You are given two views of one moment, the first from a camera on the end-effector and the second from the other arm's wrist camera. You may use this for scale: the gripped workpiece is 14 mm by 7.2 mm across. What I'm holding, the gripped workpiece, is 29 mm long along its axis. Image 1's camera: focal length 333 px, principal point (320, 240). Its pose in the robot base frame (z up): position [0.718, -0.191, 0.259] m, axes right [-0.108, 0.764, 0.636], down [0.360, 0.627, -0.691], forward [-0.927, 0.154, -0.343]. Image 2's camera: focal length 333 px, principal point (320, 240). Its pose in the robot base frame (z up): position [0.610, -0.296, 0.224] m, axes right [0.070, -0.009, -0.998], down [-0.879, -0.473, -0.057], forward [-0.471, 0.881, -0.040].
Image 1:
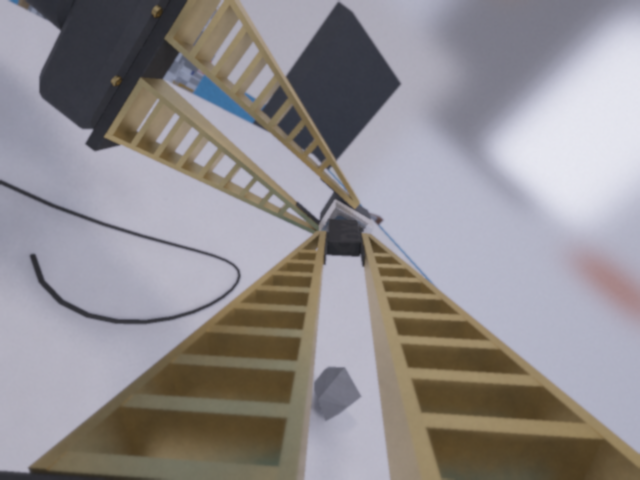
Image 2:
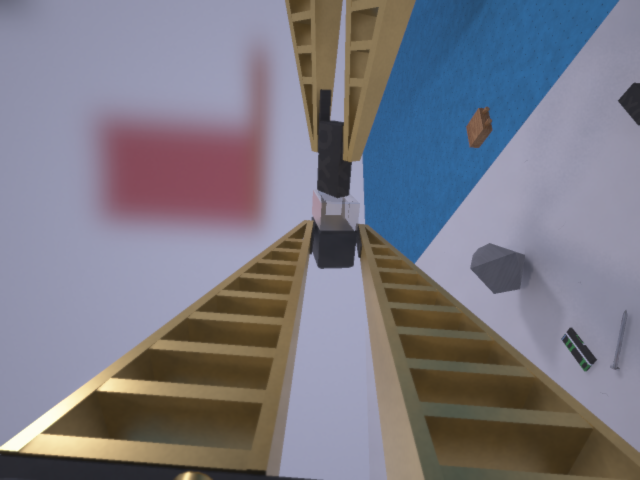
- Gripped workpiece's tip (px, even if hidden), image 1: (343, 226)
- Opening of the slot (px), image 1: (346, 231)
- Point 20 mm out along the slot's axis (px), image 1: (349, 248)
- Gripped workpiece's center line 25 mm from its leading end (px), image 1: (343, 245)
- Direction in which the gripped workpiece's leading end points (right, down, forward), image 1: [0.05, -0.37, 0.93]
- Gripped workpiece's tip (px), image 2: (332, 193)
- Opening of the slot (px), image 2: (335, 195)
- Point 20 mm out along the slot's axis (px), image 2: (338, 149)
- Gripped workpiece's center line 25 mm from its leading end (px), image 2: (336, 132)
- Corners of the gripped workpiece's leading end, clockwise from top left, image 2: (317, 190), (328, 188), (348, 196), (337, 198)
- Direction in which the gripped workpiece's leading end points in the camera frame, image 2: [-0.04, 0.90, 0.43]
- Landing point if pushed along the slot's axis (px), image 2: (332, 197)
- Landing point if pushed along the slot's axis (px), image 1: (342, 224)
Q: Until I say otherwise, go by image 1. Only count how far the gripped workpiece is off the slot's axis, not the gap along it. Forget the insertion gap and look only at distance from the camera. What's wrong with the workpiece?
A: Too close to the camera.
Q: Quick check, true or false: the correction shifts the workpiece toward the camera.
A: False
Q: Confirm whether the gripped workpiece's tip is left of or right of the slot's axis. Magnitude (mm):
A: Left, 1 mm
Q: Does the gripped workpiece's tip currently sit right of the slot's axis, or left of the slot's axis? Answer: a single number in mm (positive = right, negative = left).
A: -1
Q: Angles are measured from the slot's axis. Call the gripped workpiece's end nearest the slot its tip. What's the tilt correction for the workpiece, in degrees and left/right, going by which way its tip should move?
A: 2° left
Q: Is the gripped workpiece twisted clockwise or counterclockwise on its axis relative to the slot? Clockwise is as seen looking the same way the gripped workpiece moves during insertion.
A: Counterclockwise
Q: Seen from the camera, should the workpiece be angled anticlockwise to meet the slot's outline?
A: No
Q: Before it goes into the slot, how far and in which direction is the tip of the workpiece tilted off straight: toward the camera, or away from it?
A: 3° away from the camera
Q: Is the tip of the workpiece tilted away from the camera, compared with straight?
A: Yes
